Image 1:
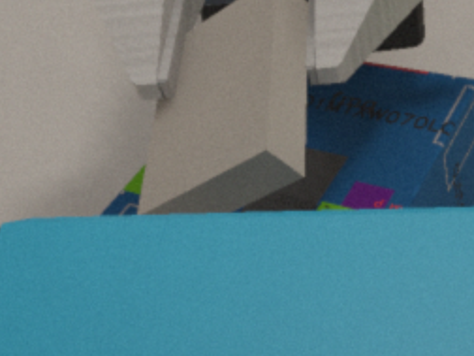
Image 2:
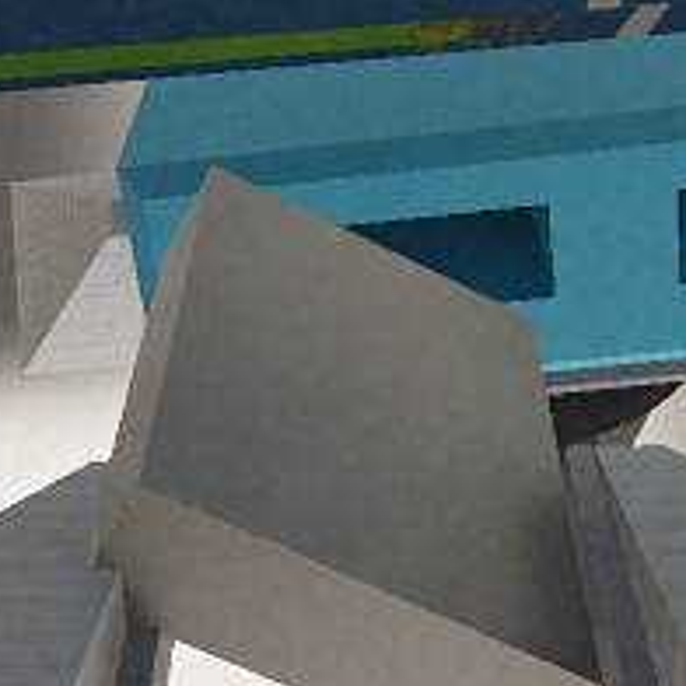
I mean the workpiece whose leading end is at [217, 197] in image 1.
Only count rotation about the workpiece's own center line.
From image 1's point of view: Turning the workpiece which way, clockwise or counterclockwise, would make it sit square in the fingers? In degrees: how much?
30.0 deg clockwise

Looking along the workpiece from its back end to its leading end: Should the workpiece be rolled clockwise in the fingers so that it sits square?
no

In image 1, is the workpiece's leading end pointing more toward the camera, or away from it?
toward

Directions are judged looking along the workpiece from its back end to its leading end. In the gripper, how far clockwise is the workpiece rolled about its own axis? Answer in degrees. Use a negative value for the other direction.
30.0
